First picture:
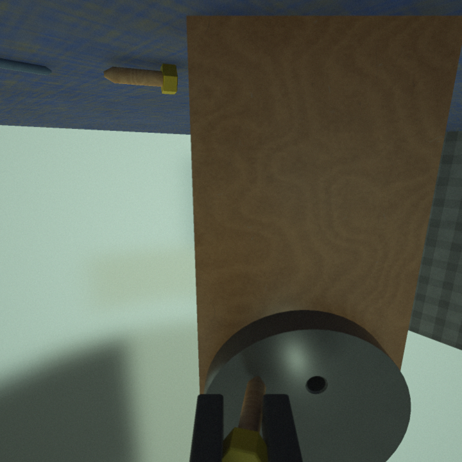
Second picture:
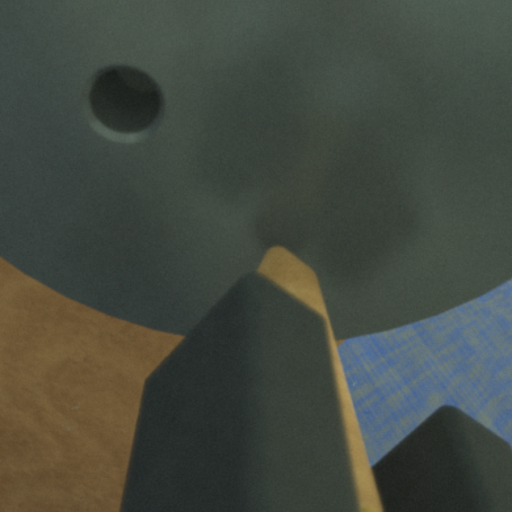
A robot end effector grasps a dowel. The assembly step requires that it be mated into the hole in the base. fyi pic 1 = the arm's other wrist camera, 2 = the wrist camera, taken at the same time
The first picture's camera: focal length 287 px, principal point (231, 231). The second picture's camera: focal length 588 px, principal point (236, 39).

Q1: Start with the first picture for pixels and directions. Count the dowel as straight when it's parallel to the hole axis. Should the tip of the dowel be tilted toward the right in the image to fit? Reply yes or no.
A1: no
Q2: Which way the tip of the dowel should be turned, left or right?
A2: It should be turned to the left.
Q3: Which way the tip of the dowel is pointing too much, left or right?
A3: It points too much to the right.
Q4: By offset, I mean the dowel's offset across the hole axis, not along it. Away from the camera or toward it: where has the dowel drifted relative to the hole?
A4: Toward it
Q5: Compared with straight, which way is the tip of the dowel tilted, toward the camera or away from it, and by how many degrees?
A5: Away from the camera, 4°
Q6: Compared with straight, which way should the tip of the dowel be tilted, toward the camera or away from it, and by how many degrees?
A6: Toward the camera, 4°
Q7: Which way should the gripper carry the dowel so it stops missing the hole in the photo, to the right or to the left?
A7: It should carry it to the right.
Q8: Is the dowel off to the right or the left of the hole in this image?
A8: The left
